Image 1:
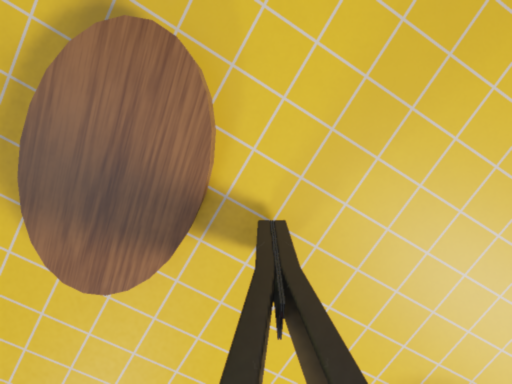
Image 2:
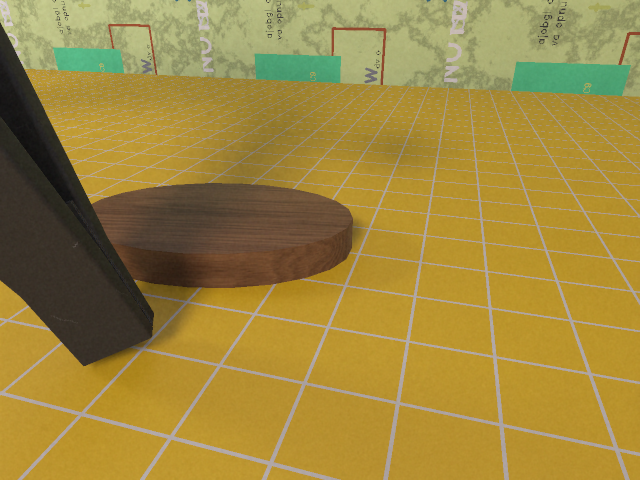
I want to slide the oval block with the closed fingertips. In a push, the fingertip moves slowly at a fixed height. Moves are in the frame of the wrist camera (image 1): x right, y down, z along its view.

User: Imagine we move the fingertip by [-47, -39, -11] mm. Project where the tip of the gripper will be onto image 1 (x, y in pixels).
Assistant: [161, 149]

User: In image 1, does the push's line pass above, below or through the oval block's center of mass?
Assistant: Above it

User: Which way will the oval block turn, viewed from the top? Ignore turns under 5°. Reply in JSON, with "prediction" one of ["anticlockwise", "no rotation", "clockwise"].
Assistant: {"prediction": "anticlockwise"}

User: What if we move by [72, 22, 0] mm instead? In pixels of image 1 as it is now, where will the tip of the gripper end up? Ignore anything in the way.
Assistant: [426, 285]

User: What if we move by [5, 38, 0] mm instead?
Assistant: [282, 320]
